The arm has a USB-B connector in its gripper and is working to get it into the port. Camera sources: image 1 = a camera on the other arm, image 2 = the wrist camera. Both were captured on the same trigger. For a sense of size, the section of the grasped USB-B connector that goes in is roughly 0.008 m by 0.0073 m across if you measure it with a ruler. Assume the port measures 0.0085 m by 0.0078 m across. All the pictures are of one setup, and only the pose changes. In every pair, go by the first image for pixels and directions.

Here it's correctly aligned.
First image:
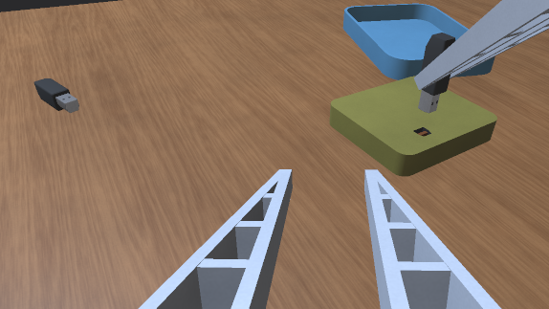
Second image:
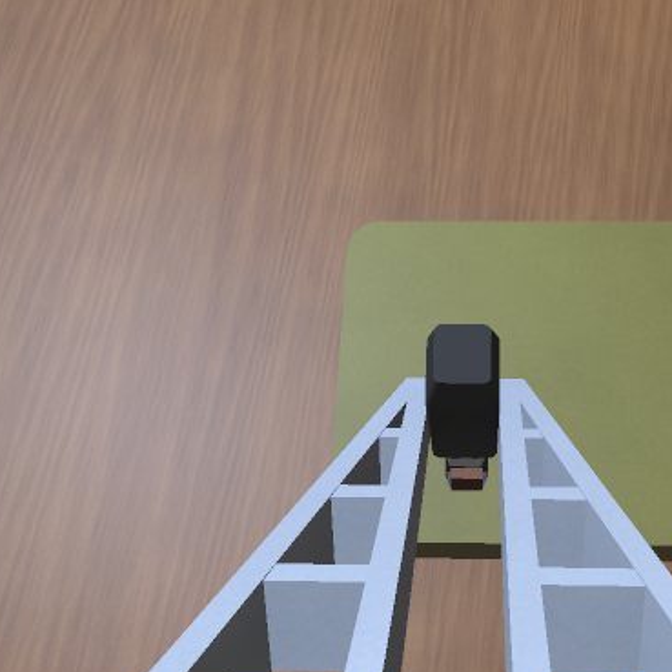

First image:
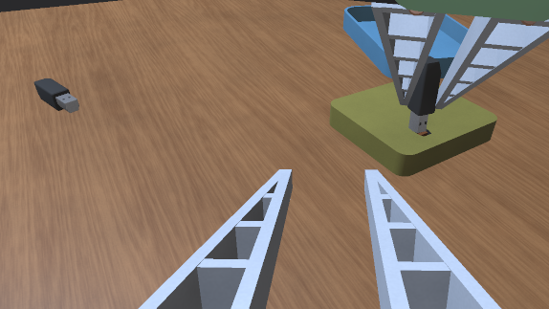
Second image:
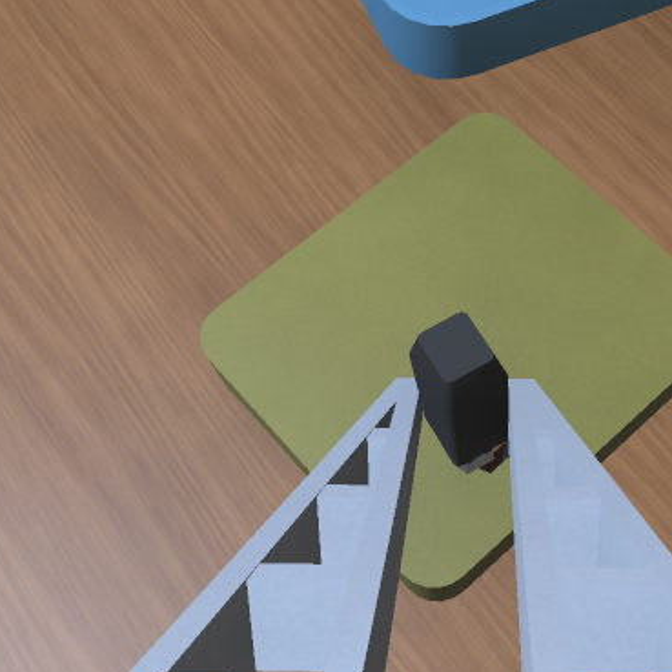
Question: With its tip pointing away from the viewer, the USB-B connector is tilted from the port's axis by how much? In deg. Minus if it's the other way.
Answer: -2
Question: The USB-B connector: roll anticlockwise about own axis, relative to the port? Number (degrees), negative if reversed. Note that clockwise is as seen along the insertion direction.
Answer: -13
